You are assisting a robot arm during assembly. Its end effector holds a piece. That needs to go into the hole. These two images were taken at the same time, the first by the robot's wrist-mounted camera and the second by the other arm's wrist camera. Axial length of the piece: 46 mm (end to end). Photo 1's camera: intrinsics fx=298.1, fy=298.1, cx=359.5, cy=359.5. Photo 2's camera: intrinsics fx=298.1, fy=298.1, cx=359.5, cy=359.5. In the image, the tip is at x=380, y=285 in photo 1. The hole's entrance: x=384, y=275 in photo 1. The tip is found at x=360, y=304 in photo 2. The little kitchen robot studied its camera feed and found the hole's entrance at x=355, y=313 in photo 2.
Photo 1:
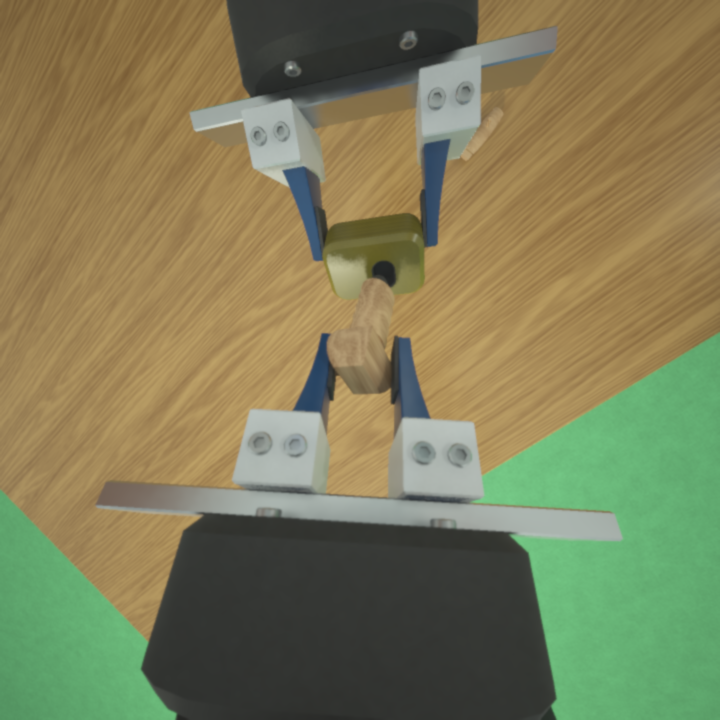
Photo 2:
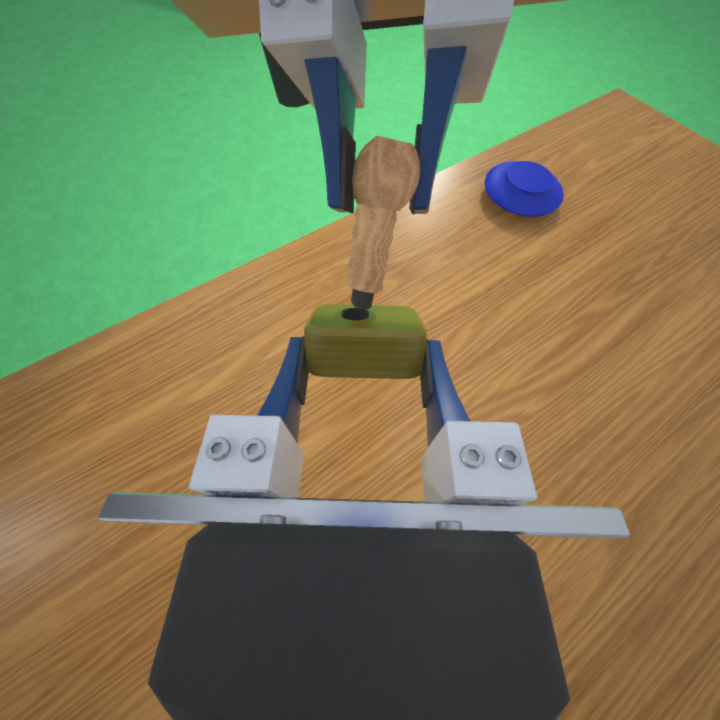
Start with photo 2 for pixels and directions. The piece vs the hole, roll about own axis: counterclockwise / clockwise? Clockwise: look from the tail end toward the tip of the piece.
Counterclockwise
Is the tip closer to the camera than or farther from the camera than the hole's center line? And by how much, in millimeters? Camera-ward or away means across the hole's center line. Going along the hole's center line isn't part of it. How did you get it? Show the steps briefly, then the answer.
Photo 2: tip at x=360, y=304, hole at x=355, y=313
Photo 1: tip at x=380, y=285, hole at x=384, y=275
Let g be the gap along the axis, d the offset away from photo 2's camera, and s the offset to the right in photo 2
s ≈ 1.8 mm
In photo 2 it looks 3.2 mm out along the axis: 0.95 g + 0.31 d = 3.2
In photo 1 it looks 3.9 mm out along the axis: 0.59 g + 0.8 d + 0.12 s = 3.9
Solving: g = 2.5 mm, d = 2.8 mm
=> Farther, 2.8 mm
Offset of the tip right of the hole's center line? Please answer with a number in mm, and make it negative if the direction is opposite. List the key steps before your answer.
Tip at x=360, y=304, hole at x=355, y=313
Gap along the axis ≈ 2.5 mm
Pushed straight in, it lands at x=360, y=311
Its miss has a component of 5.4 px right
Scale that way ≈ 2.91 px/mm
Offset = 5.4 / 2.91 = 1.9 mm
=> 1.9
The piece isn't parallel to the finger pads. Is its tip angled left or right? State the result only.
Left
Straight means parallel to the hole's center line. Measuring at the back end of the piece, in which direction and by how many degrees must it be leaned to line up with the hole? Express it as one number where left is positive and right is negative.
+8°
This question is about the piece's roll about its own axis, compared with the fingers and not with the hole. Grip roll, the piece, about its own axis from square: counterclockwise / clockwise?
Counterclockwise
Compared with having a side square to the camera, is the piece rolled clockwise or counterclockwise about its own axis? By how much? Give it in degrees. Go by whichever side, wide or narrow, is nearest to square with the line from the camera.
Counterclockwise, 13°
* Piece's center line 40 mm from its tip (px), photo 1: x=361, y=366
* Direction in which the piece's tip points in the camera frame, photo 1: [0.19, -0.79, 0.58]
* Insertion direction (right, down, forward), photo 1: [0.05, -0.79, 0.61]
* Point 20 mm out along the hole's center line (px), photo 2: x=355, y=251
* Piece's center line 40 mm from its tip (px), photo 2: x=383, y=168
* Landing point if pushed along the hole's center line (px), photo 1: x=380, y=281
